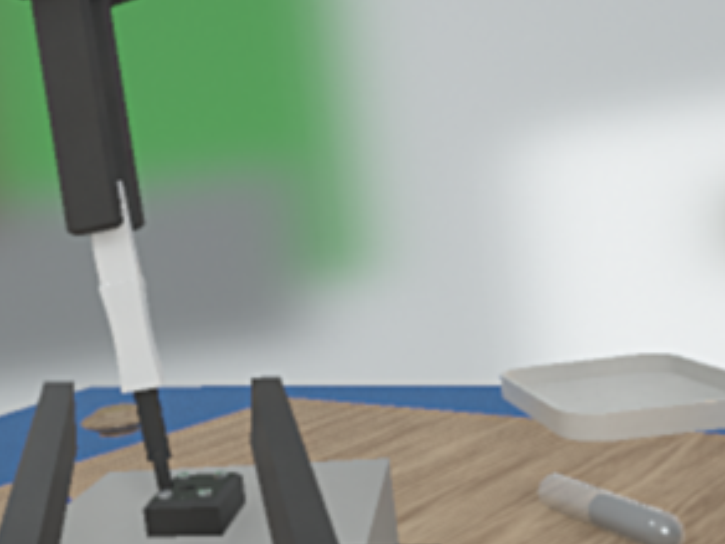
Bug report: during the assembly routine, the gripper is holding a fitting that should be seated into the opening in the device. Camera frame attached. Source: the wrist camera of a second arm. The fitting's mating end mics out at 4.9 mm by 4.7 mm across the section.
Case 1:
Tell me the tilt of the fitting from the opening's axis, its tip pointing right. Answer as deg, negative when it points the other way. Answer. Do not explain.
+4.0

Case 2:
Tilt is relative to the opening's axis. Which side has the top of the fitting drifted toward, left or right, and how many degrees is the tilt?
Left, 4.0°

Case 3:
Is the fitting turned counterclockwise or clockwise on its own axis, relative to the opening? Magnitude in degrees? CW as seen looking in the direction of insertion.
Can't tell exactly from this view: probably between 40.0° clockwise and 31.0° counterclockwise. I'd look again from closer, or from another side.

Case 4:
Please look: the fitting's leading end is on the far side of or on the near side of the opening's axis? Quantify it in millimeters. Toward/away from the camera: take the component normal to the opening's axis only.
Unclear from this view: probably between 3.0 mm to the near side and 8.0 mm to the far side. I'd look again from closer, or from another side.

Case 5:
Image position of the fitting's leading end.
(166, 488)

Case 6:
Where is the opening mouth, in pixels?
(186, 487)

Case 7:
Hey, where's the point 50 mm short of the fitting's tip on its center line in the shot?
(131, 327)

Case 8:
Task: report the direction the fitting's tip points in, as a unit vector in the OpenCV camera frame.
[0.20, 0.98, 0.08]

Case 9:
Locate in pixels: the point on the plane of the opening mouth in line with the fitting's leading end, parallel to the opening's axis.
(166, 491)

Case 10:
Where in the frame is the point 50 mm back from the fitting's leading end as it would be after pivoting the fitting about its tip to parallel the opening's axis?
(143, 325)

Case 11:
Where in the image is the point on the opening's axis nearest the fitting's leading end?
(186, 485)
